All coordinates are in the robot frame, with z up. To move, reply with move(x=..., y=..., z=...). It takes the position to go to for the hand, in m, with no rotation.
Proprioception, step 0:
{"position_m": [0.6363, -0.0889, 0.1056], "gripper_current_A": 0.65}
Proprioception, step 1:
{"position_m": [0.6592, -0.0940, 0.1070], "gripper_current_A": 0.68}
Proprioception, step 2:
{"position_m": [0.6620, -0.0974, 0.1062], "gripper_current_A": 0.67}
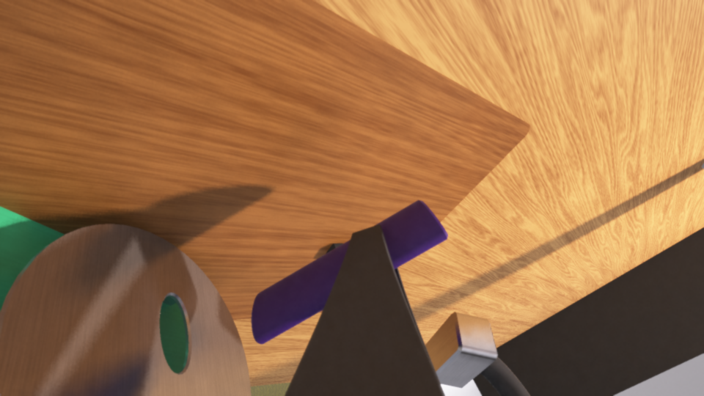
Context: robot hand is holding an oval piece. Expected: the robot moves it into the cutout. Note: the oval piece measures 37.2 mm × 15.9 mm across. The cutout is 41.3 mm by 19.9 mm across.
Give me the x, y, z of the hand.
[0.6620, -0.0974, 0.1062]

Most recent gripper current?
0.67 A

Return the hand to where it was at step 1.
move(x=0.6592, y=-0.0940, z=0.1070)
